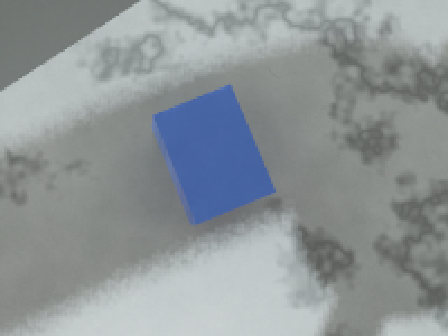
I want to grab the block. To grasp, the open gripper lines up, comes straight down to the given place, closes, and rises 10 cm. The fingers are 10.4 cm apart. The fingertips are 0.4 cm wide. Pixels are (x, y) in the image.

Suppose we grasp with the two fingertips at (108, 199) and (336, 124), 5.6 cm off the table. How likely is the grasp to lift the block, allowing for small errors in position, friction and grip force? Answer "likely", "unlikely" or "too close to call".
too close to call
